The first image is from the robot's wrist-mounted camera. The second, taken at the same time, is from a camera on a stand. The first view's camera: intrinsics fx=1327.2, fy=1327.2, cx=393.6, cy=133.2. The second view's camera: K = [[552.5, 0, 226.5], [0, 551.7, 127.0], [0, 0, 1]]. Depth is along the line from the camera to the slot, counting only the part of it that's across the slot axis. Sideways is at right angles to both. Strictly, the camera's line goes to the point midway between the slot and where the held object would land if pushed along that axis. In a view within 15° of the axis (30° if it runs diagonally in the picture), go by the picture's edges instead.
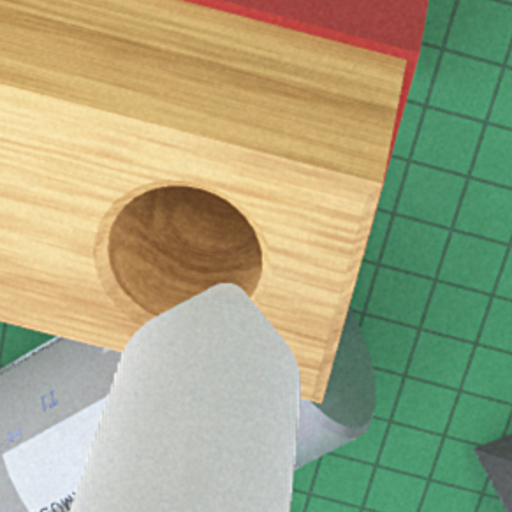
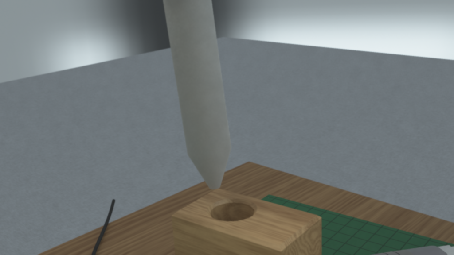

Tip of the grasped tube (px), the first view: (227, 300)
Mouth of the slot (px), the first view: (182, 261)
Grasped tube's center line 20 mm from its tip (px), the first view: (211, 376)
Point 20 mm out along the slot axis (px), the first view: (151, 329)
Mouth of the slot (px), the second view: (232, 209)
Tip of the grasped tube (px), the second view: (214, 187)
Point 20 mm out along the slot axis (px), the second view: (230, 176)
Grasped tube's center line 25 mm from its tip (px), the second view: (208, 145)
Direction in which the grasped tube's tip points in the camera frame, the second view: [0.13, 0.95, 0.28]
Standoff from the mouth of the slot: 0.013 m
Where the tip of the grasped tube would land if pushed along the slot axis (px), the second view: (216, 207)
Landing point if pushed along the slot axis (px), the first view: (242, 259)

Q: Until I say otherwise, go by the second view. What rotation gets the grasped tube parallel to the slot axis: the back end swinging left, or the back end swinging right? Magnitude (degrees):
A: 5° right

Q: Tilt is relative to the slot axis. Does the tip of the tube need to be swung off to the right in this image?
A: No.

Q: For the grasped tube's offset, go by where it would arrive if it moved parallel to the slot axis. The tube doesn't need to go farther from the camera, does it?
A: No, it doesn't.

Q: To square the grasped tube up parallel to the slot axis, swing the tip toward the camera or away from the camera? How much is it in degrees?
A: 2° away

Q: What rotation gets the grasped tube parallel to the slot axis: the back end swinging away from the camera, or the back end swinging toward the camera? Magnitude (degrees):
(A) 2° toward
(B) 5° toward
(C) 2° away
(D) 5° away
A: A
